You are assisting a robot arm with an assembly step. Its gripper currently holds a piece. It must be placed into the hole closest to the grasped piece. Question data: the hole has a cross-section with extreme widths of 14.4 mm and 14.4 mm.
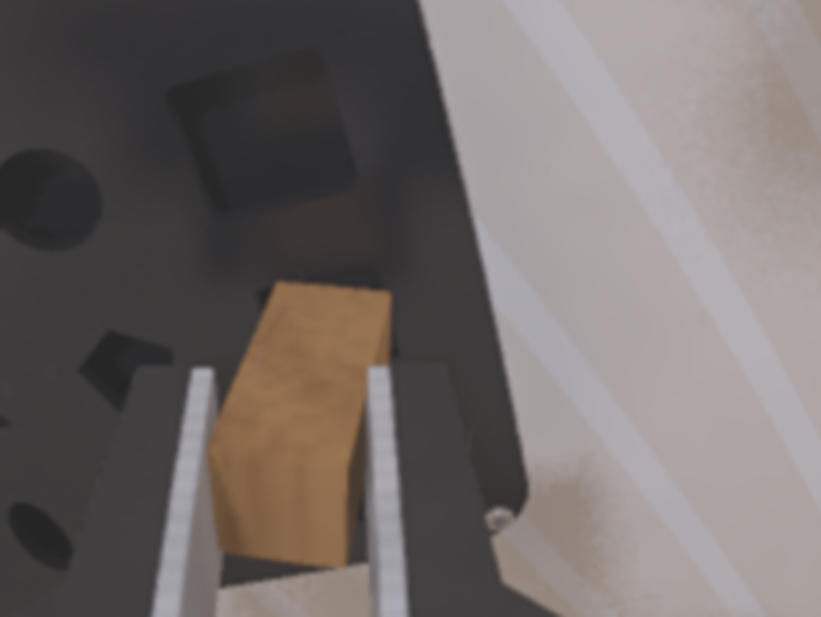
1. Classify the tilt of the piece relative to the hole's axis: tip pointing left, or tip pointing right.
right
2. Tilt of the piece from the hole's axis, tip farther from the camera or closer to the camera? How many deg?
farther, 1 degree
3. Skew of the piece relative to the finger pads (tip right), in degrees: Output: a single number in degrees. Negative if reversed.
11
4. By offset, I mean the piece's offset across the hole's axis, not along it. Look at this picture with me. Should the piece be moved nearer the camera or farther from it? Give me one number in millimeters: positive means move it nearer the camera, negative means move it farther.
-1 mm
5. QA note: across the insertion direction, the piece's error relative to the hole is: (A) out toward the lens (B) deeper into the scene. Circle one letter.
A
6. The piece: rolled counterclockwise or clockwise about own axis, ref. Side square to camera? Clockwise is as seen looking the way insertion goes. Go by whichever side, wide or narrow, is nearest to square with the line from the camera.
counterclockwise
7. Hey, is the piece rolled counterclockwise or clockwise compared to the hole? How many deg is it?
clockwise, 15 degrees
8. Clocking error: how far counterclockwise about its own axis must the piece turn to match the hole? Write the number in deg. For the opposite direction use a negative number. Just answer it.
15
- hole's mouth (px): (329, 327)
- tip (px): (334, 334)
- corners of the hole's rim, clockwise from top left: (256, 294), (370, 267), (398, 358), (290, 382)
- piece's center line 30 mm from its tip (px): (279, 507)
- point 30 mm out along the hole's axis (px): (329, 501)
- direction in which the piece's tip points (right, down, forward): [0.19, -0.56, 0.80]
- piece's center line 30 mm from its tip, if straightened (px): (335, 516)
